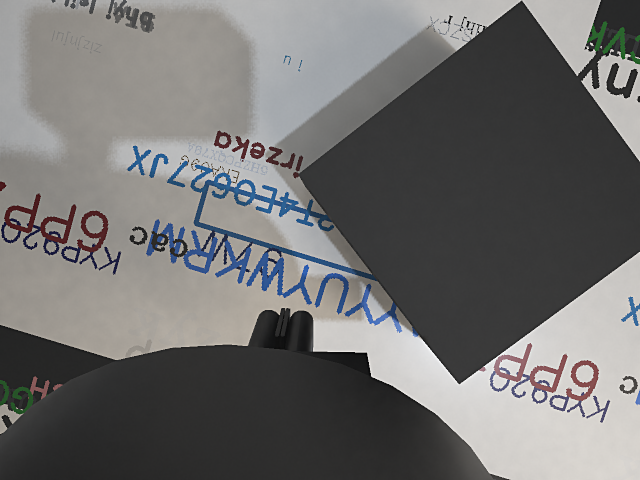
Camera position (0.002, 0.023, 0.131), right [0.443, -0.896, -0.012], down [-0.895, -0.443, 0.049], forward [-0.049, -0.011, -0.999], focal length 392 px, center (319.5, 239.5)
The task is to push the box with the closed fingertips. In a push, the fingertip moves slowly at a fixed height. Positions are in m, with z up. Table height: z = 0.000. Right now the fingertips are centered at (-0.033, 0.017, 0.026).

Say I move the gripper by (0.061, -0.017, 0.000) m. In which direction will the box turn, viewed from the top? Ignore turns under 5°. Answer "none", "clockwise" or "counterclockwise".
clockwise

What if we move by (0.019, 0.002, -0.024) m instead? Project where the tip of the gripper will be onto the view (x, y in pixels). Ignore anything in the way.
(311, 269)

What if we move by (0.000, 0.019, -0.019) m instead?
(239, 300)

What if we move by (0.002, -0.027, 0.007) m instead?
(382, 394)
